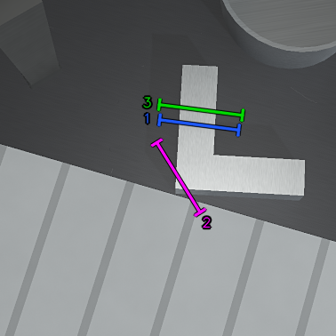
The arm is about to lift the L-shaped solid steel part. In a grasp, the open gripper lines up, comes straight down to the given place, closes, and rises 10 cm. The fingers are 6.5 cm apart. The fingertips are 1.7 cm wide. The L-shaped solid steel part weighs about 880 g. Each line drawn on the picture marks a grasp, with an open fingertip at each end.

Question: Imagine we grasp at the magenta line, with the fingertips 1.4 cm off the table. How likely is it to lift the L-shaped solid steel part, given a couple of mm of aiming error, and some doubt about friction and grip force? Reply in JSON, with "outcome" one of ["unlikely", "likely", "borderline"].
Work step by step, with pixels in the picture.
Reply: Open fingertips: (156, 142) and (200, 212)
Way in: clear.
The fingers overlap it by 1.0 cm from their tips.
They meet a corner or a slope.
That's too steep for friction to hold.
Answer: {"outcome": "unlikely"}
